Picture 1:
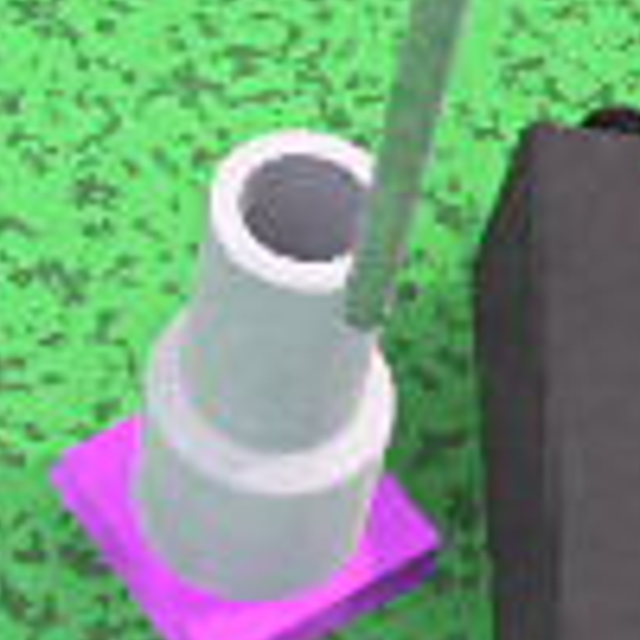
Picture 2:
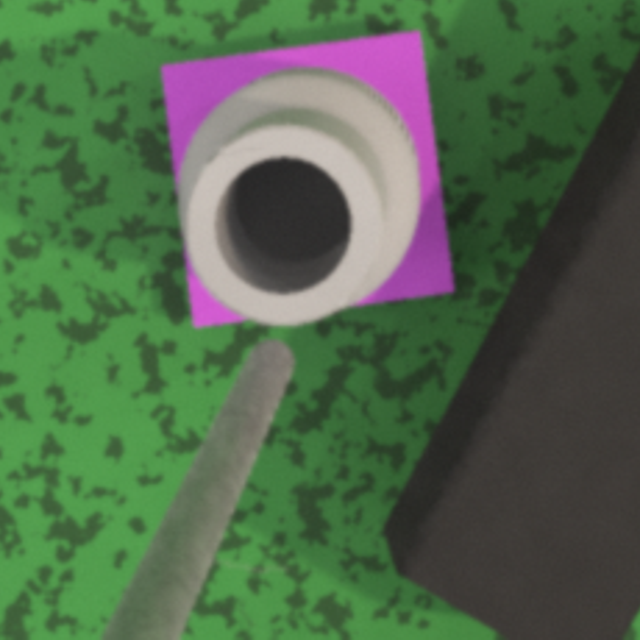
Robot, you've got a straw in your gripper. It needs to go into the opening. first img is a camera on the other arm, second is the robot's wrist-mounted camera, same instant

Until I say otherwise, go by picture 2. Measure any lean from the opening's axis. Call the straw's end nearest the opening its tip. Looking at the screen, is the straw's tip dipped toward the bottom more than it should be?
No
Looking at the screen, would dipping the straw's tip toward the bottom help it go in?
Yes
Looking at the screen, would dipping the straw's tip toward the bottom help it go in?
Yes
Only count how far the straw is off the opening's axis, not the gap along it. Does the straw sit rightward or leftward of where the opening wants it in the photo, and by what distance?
Leftward, 1.2 mm
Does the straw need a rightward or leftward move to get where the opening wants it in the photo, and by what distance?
Rightward, 1.2 mm
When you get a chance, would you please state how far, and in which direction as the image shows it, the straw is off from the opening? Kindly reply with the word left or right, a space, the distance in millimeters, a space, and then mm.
left 1.2 mm
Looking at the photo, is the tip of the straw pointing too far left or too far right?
It's pointing too far right.
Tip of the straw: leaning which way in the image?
Right
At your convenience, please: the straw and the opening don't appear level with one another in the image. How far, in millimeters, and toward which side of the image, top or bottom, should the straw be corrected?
Toward the top, 13.8 mm
